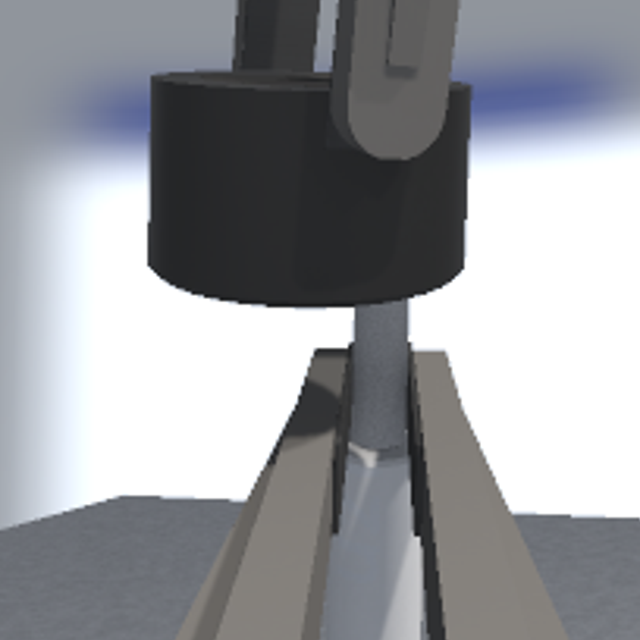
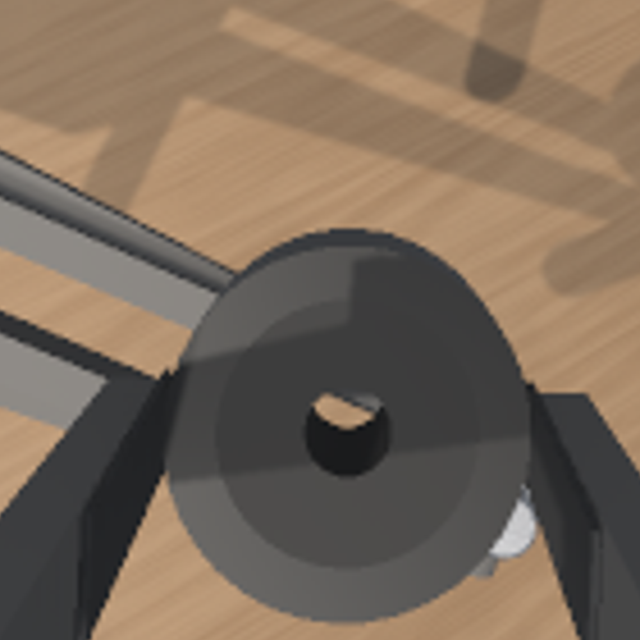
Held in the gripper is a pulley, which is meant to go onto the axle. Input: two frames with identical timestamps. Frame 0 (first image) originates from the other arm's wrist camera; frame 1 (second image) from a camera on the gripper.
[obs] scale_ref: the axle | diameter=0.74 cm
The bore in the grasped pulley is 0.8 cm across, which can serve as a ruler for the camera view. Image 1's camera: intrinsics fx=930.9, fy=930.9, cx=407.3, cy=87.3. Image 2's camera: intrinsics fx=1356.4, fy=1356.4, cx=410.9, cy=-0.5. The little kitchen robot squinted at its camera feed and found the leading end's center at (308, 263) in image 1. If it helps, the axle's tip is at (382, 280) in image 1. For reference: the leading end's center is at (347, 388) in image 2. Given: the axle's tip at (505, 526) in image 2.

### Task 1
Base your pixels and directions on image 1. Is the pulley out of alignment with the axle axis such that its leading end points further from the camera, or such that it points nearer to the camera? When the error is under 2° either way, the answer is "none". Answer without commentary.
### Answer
none
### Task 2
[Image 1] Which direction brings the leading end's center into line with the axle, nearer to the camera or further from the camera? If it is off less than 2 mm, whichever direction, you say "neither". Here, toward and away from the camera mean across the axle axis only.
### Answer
further
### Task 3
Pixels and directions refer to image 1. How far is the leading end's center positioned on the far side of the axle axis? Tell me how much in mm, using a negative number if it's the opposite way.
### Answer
-22.5
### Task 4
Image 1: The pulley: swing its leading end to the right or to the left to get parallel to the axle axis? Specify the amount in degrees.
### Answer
1° right
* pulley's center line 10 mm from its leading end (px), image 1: (311, 171)
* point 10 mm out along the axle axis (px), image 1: (384, 206)
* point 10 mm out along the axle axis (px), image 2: (516, 554)
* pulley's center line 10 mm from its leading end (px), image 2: (348, 409)
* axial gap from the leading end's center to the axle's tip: 8.4 mm
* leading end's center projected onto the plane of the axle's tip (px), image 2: (348, 374)
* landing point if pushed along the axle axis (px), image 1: (307, 339)
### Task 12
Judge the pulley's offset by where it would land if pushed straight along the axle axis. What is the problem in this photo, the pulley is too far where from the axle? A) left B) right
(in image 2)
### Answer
A
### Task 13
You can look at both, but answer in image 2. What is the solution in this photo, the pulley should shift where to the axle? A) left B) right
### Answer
B
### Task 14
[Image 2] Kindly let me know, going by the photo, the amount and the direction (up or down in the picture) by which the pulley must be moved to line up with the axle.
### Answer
Down, 16.7 mm
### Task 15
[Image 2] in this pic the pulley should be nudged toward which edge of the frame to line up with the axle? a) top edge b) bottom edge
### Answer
b
